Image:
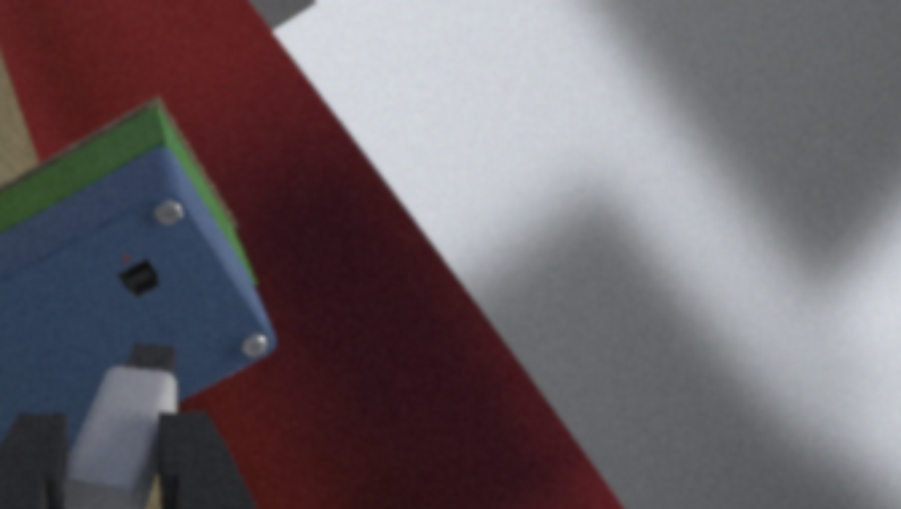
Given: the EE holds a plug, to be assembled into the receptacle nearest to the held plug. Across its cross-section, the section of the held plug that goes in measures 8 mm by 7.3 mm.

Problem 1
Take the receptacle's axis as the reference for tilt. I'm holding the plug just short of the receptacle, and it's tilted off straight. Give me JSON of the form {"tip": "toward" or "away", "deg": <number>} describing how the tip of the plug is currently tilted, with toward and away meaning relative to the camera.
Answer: {"tip": "toward", "deg": 7}
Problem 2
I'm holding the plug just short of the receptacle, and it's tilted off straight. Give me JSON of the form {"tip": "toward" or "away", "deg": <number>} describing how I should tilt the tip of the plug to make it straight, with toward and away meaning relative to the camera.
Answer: {"tip": "away", "deg": 7}
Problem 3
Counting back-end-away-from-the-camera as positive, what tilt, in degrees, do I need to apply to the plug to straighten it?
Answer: -7 degrees
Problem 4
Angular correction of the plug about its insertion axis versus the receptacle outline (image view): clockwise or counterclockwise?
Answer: counterclockwise
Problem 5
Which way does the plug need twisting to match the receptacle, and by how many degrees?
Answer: Counterclockwise, 30°
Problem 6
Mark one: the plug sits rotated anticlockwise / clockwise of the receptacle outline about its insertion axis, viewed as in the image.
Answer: clockwise
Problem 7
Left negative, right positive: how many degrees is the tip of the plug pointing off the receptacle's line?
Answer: 15°
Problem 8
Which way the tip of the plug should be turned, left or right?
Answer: It should be turned to the left.
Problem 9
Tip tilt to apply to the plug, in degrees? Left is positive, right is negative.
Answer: +15°
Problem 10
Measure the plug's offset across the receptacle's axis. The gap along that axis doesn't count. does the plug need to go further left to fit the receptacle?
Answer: yes
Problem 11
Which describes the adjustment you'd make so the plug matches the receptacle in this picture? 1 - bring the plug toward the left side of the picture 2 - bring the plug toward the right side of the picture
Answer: 1
